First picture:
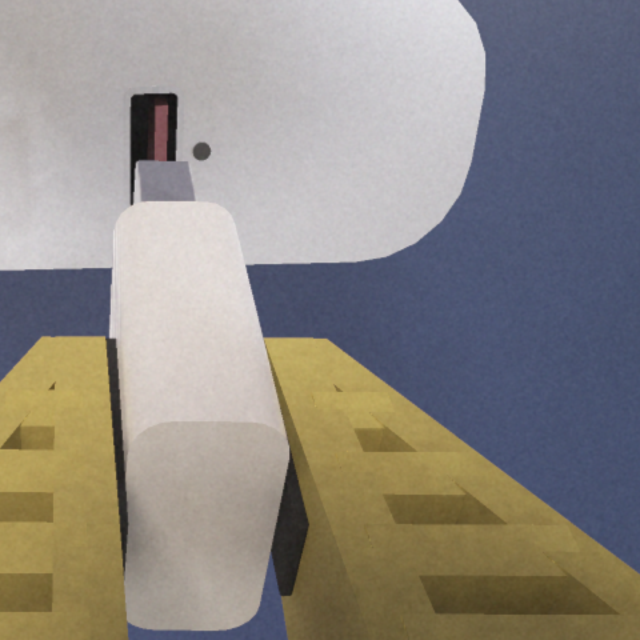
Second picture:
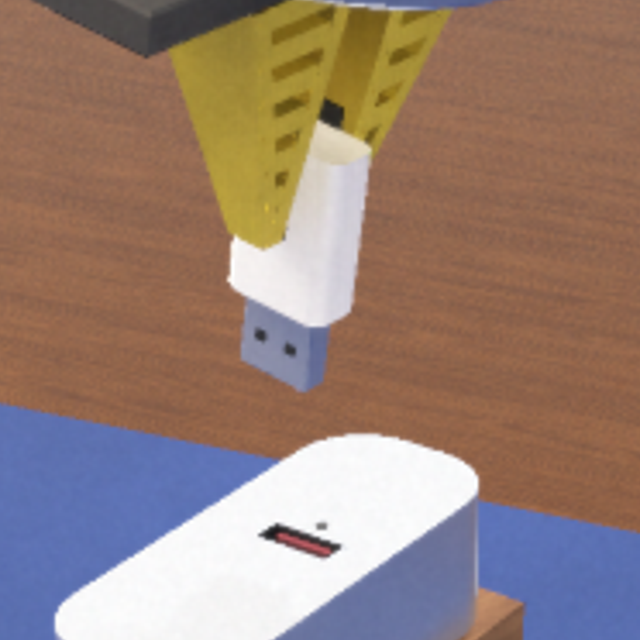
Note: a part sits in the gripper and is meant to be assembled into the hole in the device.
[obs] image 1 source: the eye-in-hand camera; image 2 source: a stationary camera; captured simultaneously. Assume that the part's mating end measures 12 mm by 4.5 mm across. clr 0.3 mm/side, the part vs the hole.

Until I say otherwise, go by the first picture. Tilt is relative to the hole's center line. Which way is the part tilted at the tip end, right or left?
Right
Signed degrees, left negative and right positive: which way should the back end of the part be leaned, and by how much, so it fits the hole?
+3°
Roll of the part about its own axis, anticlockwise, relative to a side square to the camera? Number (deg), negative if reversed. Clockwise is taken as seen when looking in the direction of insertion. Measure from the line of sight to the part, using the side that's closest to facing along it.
-10
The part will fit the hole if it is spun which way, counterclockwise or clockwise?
counterclockwise
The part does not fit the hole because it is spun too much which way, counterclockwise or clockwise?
clockwise
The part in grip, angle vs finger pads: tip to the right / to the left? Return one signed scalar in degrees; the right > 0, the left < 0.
1
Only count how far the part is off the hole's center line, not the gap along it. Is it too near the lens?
Yes
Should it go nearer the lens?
No
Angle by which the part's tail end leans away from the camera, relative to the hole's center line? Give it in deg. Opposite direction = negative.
8
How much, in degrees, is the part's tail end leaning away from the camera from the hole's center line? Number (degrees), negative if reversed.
8
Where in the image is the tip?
(158, 224)
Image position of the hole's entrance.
(153, 151)
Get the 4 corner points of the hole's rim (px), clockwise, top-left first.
(130, 93), (178, 92), (174, 206), (129, 207)
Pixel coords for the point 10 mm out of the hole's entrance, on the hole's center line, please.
(159, 179)
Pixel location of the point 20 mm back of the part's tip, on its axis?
(175, 360)
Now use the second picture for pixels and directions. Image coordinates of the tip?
(281, 371)
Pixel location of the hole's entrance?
(300, 541)
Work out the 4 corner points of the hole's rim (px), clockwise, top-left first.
(255, 536), (276, 522), (345, 546), (325, 560)
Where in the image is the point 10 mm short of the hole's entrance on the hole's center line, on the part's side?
(299, 481)
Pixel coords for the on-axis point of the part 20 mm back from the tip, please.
(295, 248)
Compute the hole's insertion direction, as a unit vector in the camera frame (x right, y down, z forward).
[-0.02, 0.84, 0.54]
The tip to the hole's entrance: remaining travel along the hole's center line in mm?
27.9 mm
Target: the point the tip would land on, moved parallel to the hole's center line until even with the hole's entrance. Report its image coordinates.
(285, 542)
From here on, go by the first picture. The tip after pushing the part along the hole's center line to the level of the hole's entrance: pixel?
(139, 138)
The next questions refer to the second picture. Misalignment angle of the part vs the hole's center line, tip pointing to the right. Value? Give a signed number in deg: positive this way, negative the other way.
-7
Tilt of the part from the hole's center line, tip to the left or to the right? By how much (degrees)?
left, 7°
